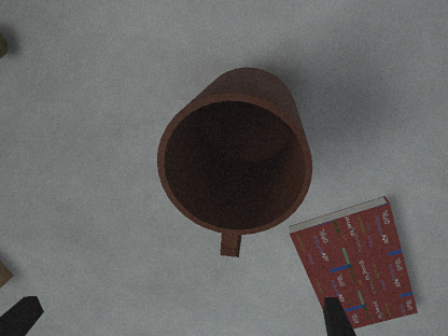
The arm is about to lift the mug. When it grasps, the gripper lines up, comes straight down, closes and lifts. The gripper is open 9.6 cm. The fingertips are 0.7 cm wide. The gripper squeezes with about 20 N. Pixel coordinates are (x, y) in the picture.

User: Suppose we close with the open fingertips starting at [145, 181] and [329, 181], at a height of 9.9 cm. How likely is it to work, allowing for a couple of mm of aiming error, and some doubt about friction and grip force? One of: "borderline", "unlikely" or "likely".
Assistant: likely
